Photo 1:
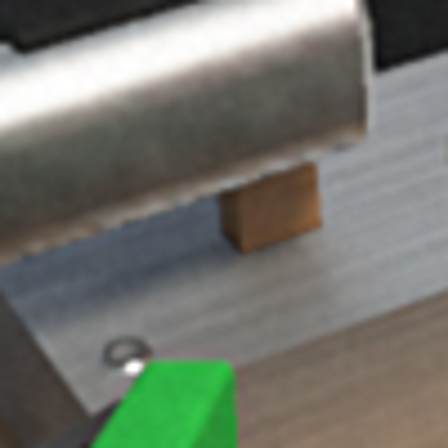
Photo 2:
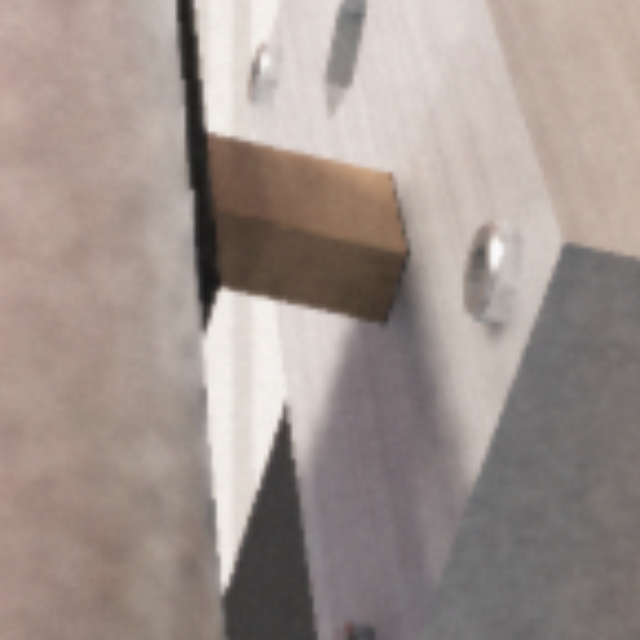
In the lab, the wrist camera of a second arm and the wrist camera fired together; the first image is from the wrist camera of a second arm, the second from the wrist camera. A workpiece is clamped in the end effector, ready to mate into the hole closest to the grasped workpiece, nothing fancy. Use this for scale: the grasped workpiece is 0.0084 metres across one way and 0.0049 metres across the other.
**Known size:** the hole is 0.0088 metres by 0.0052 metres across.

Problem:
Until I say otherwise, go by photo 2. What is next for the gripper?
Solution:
It's lined up and straight, so slide it straight in.
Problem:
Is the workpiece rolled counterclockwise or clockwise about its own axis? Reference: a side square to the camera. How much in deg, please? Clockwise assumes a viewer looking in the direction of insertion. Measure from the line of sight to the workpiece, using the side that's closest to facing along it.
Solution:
Clockwise, 30 degrees
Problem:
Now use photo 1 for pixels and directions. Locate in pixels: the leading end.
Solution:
[271, 226]
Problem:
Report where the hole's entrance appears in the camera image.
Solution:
[271, 226]
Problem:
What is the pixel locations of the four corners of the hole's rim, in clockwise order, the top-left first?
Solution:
[217, 227], [300, 199], [324, 226], [241, 255]
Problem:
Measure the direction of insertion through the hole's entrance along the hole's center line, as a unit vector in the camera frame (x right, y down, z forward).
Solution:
[0.00, 0.74, 0.68]
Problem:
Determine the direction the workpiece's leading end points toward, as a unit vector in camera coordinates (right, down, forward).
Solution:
[-0.01, 0.73, 0.68]
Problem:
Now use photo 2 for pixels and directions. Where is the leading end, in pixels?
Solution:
[385, 246]
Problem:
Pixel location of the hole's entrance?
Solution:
[387, 249]
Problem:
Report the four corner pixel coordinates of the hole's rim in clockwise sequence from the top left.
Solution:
[391, 169], [410, 254], [383, 333], [366, 245]
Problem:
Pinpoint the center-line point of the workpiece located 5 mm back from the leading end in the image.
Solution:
[299, 227]
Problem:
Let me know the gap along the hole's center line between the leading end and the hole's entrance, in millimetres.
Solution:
0 mm
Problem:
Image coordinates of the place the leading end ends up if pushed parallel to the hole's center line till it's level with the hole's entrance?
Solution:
[388, 247]
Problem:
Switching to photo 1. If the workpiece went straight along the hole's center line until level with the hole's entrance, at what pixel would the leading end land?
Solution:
[271, 227]
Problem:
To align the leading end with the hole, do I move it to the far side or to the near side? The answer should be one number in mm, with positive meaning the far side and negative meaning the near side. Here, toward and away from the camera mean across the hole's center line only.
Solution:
0
